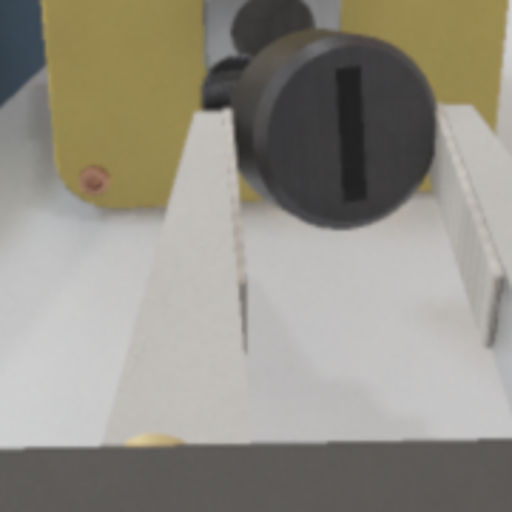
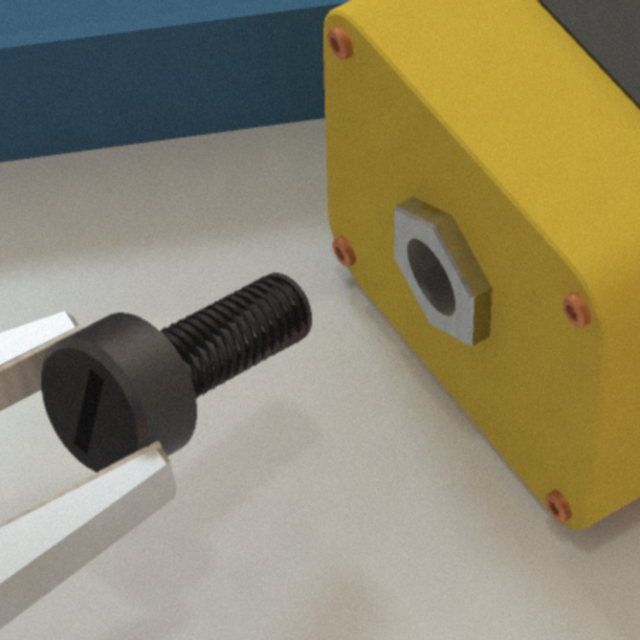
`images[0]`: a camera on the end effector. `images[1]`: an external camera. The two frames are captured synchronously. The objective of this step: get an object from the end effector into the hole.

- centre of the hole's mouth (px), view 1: (273, 31)
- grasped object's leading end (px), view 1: (237, 93)
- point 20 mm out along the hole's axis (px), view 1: (294, 94)
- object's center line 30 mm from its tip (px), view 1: (329, 126)
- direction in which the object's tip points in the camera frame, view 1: [-0.22, -0.17, 0.96]
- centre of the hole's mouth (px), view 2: (431, 277)
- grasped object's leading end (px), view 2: (286, 306)
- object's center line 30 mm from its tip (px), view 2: (122, 394)
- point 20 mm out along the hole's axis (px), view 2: (303, 345)
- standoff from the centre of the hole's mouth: 18.3 mm
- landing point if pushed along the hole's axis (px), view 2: (402, 245)
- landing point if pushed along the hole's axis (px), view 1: (222, 35)
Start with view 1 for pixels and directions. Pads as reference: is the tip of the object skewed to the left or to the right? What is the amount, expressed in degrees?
left, 15°
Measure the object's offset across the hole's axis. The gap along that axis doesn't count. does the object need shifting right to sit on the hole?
yes
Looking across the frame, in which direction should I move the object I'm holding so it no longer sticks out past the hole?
To the right.
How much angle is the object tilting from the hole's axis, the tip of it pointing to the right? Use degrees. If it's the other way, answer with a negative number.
-16
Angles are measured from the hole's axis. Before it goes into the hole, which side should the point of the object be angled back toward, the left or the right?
It should be angled back toward the right.
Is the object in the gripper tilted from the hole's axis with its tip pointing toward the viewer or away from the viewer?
away
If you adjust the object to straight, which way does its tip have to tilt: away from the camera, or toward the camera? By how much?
Toward the camera, 14 degrees
